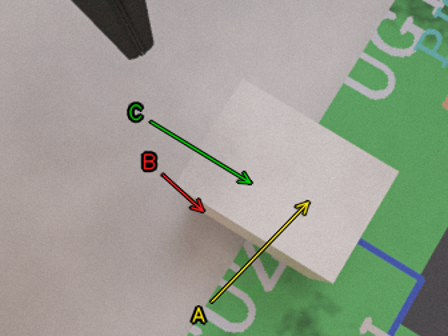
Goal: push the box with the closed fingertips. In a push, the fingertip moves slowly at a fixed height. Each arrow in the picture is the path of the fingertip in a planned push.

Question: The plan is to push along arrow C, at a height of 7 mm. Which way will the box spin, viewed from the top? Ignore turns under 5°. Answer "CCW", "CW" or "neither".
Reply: neither

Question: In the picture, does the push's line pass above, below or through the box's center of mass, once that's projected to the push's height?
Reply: Through it

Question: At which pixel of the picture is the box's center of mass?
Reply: (279, 189)

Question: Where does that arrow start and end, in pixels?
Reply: From (150, 121) to (250, 182)
